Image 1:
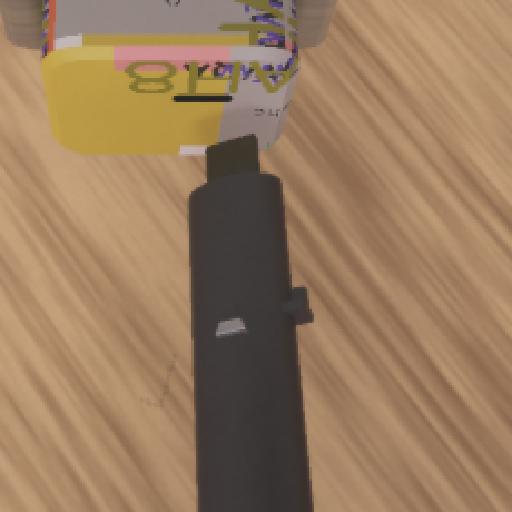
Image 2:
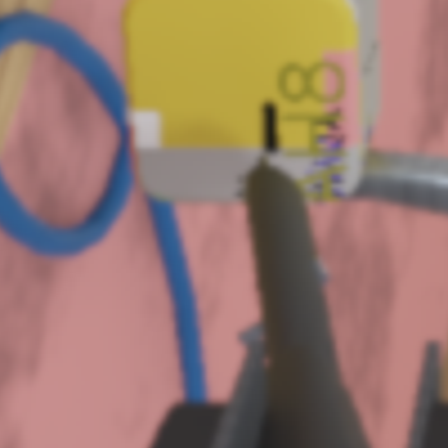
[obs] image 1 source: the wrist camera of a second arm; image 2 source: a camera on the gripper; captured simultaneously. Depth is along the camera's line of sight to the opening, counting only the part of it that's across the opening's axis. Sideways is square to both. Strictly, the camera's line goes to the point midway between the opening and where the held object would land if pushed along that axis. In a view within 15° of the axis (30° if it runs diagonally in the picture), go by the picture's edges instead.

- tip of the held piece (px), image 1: (231,142)
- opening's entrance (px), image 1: (202,98)
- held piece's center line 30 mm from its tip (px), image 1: (252,474)
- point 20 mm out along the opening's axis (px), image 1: (208,317)
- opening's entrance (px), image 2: (270,128)
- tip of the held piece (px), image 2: (272,175)
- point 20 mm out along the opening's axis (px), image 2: (225,236)
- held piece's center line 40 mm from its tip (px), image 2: (314,432)
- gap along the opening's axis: 4.7 mm
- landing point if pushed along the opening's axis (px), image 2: (281,151)
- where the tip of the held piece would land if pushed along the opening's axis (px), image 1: (229,94)

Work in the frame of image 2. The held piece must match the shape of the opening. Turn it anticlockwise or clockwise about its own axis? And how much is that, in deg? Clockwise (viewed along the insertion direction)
clockwise, 25°

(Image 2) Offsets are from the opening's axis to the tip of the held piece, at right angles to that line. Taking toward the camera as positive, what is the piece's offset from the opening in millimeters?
-1.8 mm

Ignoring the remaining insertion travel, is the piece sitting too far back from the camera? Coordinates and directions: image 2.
Yes.

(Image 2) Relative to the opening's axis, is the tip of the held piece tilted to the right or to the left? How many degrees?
left, 14°

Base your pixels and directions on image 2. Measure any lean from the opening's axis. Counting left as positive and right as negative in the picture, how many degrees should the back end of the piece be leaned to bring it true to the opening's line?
14°

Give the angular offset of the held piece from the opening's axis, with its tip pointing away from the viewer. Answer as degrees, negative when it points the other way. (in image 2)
6
